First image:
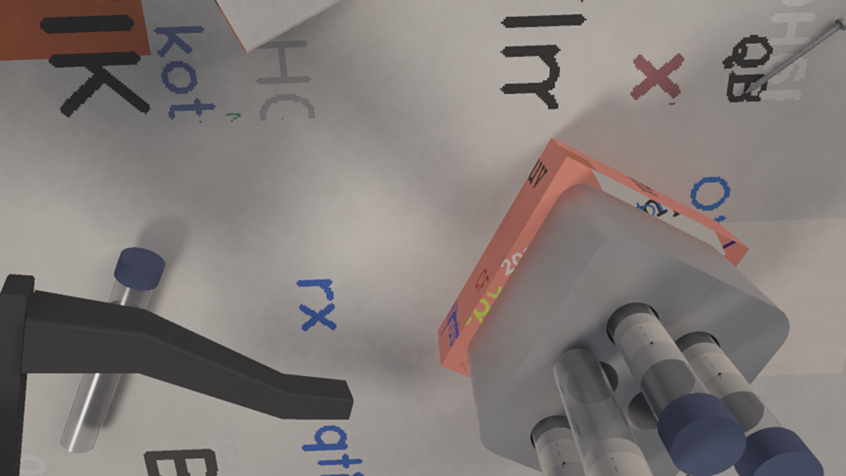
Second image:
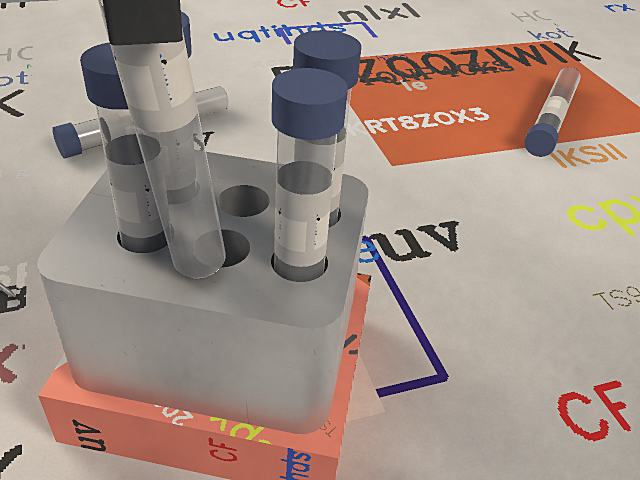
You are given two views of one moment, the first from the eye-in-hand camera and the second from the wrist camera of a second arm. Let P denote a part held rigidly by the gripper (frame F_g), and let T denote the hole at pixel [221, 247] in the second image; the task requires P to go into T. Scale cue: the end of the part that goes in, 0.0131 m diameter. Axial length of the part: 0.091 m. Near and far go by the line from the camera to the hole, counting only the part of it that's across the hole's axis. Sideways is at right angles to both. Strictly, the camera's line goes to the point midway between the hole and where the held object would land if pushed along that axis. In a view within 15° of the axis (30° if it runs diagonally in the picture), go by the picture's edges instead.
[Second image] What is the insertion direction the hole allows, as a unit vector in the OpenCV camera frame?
[-0.06, 0.75, 0.66]
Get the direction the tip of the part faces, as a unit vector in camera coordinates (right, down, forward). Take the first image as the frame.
[0.04, -0.28, 0.96]
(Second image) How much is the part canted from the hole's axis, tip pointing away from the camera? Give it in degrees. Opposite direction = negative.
+4
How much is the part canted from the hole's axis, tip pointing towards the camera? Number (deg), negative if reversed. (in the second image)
-4
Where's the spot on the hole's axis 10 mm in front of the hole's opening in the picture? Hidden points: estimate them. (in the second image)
(220, 218)
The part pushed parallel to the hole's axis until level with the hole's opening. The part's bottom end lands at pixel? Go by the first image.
(574, 364)
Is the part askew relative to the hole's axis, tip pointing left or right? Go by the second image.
Right
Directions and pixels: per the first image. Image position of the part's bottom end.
(576, 368)
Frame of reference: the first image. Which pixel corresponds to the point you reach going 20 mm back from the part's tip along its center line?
(590, 405)
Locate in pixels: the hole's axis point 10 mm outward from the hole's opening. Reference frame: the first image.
(602, 404)
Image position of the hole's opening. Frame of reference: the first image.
(592, 382)
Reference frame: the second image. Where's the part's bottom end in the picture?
(200, 260)
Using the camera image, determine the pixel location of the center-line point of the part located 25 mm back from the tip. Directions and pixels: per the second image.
(182, 186)
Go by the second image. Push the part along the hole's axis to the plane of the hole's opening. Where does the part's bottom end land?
(200, 266)
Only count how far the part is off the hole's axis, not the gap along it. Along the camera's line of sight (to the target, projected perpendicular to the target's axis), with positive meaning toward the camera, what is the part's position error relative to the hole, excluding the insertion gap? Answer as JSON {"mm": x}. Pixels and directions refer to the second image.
{"mm": 6.4}
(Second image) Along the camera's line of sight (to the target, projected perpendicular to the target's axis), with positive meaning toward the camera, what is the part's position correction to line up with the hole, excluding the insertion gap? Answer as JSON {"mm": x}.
{"mm": -6.4}
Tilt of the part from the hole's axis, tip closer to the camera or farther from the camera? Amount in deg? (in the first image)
7° farther
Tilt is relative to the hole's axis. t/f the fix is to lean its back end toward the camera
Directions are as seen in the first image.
false
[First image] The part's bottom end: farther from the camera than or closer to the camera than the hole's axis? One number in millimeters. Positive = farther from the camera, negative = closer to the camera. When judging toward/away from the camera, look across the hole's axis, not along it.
-8.2
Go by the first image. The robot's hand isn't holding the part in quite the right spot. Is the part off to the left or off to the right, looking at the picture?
It's off to the left.
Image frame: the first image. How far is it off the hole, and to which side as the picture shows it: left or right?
2.6 mm to the left
